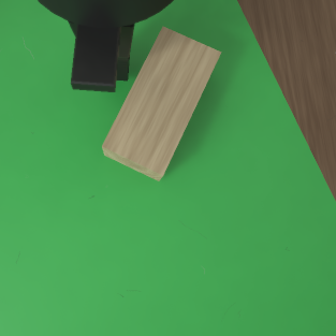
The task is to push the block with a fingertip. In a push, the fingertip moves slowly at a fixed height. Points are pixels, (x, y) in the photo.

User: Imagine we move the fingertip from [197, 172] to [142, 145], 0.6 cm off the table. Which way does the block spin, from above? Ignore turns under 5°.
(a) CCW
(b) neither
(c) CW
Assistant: c
